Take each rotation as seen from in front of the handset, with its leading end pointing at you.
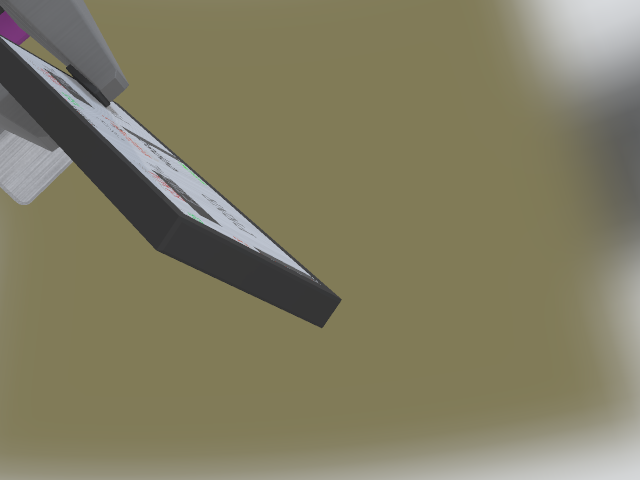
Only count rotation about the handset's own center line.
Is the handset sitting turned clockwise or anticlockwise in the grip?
anticlockwise

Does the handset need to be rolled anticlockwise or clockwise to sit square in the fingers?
clockwise
